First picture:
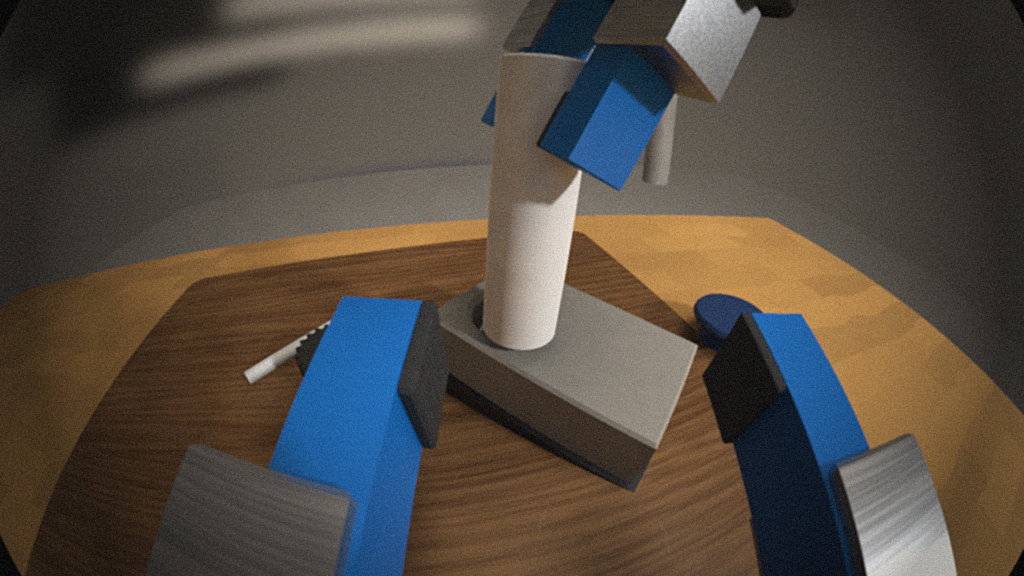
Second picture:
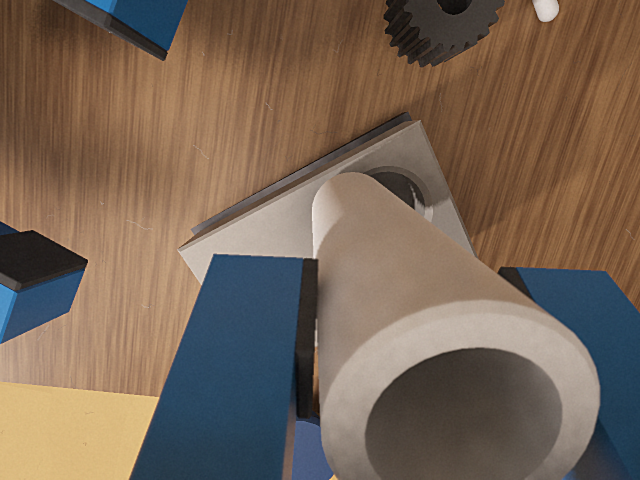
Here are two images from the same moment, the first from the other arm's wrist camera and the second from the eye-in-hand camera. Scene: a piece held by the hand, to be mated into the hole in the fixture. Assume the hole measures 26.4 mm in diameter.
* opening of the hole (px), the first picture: (507, 312)
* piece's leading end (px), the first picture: (519, 326)
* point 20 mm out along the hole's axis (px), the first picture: (512, 266)
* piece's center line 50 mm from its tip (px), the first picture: (535, 181)
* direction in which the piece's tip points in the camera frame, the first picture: [-0.08, 0.86, 0.51]
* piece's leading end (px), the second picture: (351, 211)
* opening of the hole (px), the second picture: (386, 213)
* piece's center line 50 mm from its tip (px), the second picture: (383, 274)
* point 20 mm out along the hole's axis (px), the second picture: (398, 230)
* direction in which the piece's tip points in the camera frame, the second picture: [-0.03, -0.30, 0.95]
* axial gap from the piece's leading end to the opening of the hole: 3 mm
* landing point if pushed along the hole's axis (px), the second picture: (350, 209)
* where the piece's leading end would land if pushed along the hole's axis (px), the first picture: (518, 332)
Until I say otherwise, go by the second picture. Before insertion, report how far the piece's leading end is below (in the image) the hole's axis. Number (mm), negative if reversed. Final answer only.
-1
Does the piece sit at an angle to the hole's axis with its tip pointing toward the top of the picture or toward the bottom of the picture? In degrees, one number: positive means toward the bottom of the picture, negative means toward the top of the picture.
0
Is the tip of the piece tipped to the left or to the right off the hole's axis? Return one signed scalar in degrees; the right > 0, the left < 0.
-3
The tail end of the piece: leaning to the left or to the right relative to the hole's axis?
right
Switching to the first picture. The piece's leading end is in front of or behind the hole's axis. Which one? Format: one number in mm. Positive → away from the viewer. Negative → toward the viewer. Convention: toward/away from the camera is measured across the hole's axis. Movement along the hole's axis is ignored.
-11
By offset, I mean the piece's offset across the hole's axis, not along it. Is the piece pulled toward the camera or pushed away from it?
pulled
